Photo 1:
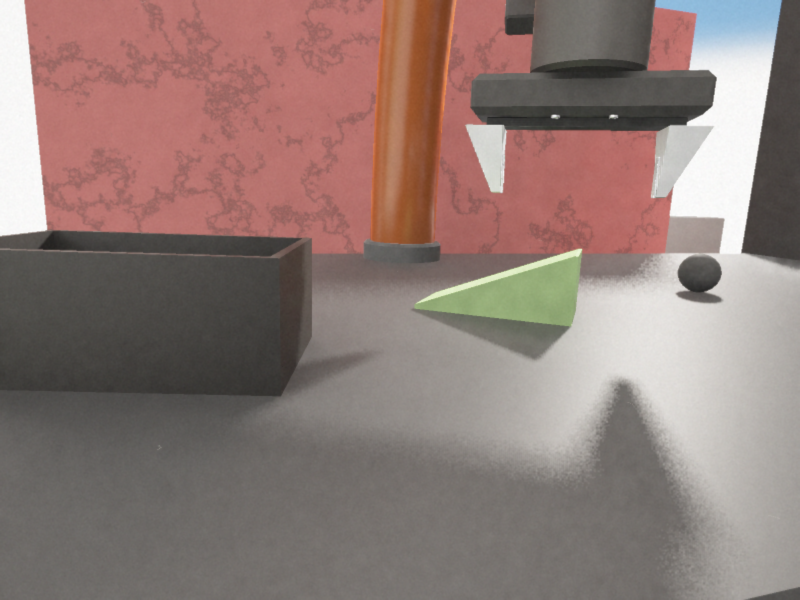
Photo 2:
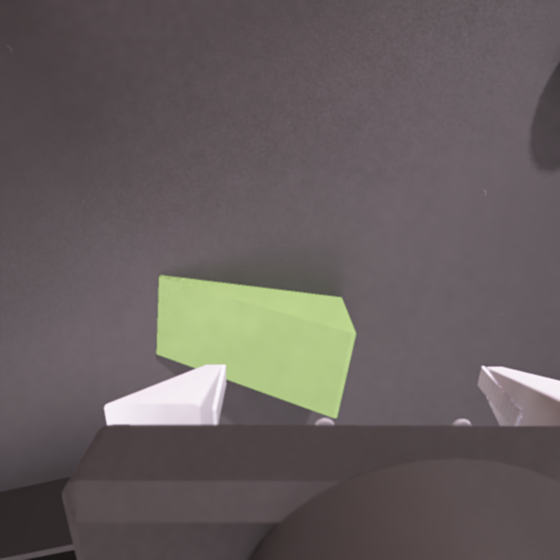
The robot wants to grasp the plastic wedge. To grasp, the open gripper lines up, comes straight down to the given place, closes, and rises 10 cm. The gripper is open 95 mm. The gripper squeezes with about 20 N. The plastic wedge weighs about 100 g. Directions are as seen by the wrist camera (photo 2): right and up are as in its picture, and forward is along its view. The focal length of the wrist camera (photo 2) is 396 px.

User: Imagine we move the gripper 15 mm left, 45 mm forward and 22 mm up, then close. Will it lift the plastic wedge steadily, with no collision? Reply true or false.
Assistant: false
